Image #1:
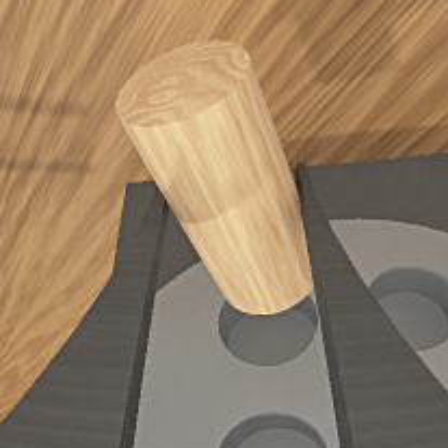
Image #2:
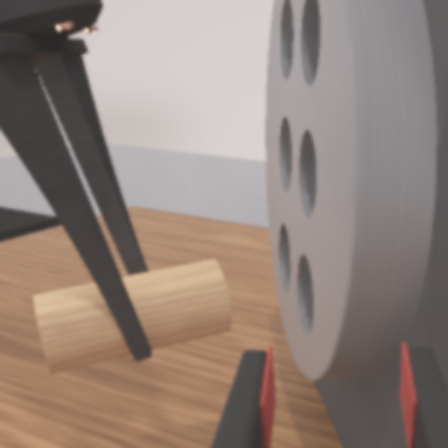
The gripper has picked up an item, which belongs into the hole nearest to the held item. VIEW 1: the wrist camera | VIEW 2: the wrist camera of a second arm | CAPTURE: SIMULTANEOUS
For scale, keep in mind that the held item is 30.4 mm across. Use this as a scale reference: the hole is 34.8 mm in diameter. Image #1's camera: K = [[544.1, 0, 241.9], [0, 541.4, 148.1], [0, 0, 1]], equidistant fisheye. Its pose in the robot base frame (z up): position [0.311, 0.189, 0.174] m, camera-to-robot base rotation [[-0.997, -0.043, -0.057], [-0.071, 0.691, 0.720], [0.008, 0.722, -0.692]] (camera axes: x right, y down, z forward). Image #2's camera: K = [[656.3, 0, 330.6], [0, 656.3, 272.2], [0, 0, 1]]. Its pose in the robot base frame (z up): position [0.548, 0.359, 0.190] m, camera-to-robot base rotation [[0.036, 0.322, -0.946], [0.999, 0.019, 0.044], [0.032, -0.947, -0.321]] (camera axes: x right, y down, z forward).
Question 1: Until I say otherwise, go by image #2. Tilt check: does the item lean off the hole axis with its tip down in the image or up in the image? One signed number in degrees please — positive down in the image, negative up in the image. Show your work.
Tip at (220, 295)
50 mm back along its center line: (94, 323)
If it were straight, that would be at (93, 302)
The difference has a component of 20.9 px down in the image
At about 2.56 px/mm, that's 20.9 / 2.56 = 8.2 mm
Its tail end leans asin(8.2 / 50) = 9° that way, so its tip points up in the image
Answer: -9
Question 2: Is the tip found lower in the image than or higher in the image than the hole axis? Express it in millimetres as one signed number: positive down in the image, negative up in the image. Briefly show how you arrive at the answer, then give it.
Tip at (220, 295), hole at (304, 295)
Gap along the axis ≈ 34.6 mm
Pushed straight in, it lands at (303, 291)
Its miss has a component of 4.2 px up in the image
Scale that way ≈ 2.37 px/mm
Offset = 4.2 / 2.37 = 1.8 mm
Answer: -1.8
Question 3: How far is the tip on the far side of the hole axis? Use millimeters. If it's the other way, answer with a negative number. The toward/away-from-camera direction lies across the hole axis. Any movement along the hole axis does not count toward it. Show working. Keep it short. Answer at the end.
Image #2: tip at (220, 295), hole at (304, 295)
Image #1: tip at (269, 270), hole at (267, 320)
Let g be the gap along the axis, d the offset away from image #2's camera, and s the offset downward in image #2
s ≈ -1.8 mm
In image #2 it looks 34.6 mm out along the axis: 0.98 g + 0.19 d = 34.6
In image #1 it looks 3.7 mm across the axis (right is positive): 0.98 d - 0.21 s = 3.7
Solving: g = 34.6 mm, d = 3.4 mm
Answer: +3.4
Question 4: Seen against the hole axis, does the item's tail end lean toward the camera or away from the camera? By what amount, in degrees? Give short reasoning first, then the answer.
If it were straight, the item would be seen about 86° from end-on
It's seen about 79° from end-on
Its tail end leans 86 - 79 = 7° toward the camera, so its tip points away from the camera
Answer: Toward, 7°
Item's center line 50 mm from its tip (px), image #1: (210, 144)
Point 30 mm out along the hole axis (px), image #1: (258, 277)
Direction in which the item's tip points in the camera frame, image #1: [0.31, 0.73, 0.61]
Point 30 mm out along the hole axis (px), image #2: (233, 299)
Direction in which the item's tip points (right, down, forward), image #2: [0.91, -0.20, 0.36]
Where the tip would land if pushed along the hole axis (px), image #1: (278, 320)
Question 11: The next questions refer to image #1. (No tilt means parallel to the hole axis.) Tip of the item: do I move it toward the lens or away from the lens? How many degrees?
Away from the lens, 7°
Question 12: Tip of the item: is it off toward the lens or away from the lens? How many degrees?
Toward the lens, 7°
